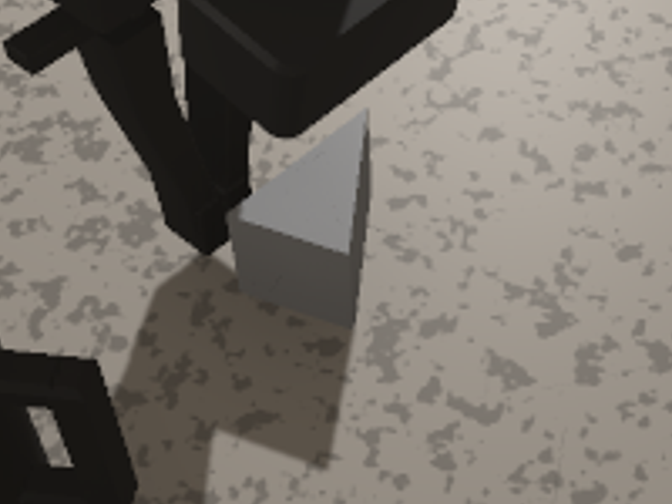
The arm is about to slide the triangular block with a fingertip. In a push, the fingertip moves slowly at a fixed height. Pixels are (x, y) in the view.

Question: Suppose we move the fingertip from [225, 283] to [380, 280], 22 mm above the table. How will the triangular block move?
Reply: It slides, and turns counterclockwise by about 20° (seen from above).

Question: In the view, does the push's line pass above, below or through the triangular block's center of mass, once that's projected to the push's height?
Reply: Below it

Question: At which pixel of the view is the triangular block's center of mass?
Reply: [319, 230]

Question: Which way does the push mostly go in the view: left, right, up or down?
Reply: right
